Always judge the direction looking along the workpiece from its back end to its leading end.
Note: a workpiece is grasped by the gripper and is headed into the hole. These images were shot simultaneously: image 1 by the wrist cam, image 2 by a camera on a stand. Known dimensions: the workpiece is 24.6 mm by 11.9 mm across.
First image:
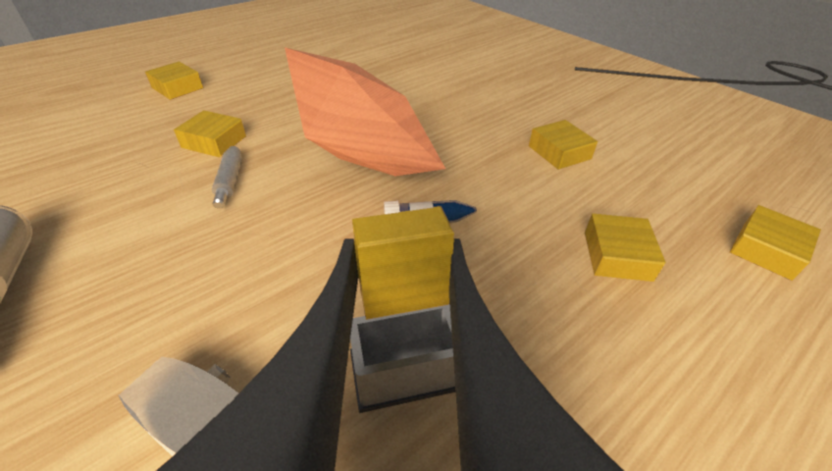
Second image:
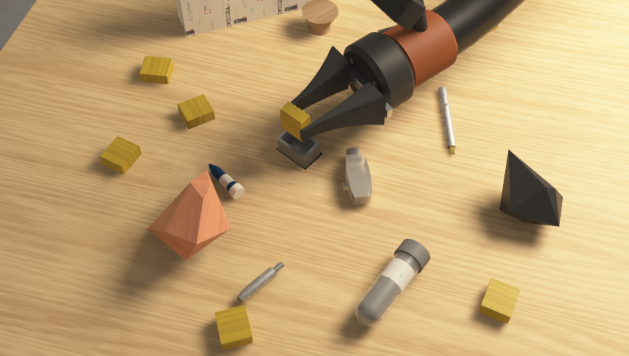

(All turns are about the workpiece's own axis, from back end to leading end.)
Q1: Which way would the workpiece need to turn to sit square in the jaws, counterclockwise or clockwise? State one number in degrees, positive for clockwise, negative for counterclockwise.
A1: +13

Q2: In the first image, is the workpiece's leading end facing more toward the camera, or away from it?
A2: Away

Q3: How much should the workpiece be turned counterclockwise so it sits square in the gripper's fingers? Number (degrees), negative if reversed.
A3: -13
